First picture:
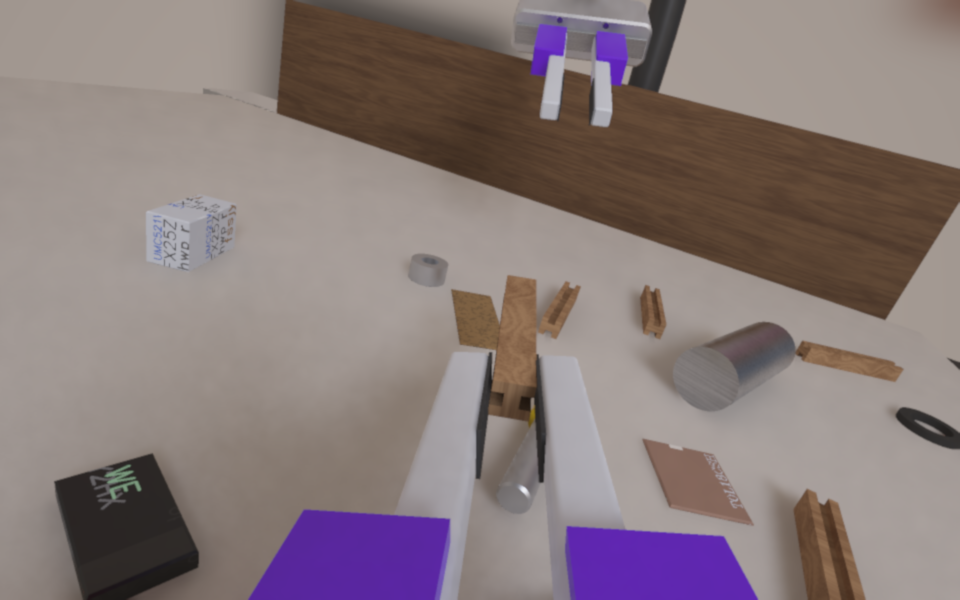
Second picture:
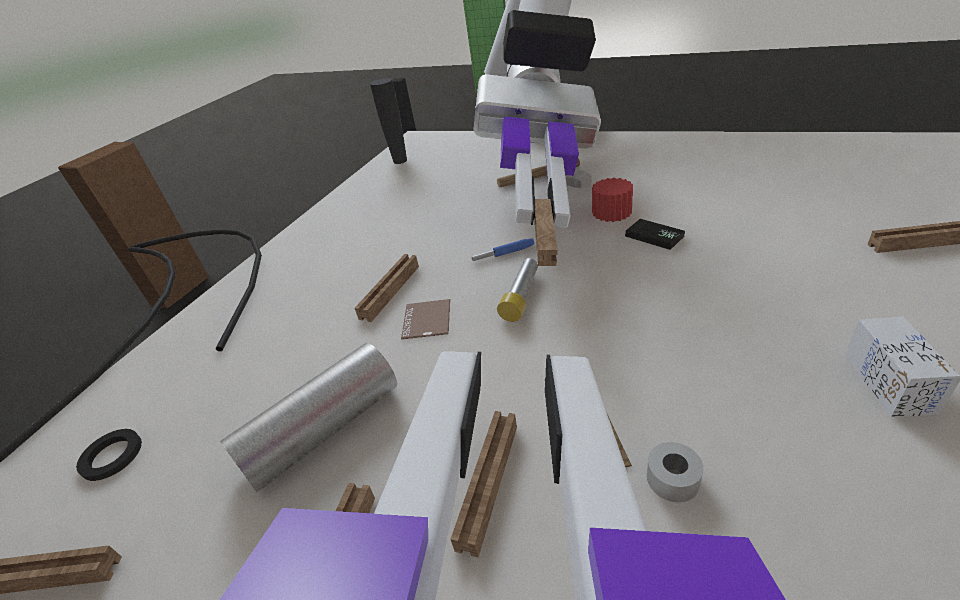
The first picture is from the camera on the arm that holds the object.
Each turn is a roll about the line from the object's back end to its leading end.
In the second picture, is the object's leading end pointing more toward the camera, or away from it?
Toward

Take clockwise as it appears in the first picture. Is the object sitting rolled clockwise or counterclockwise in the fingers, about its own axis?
Clockwise
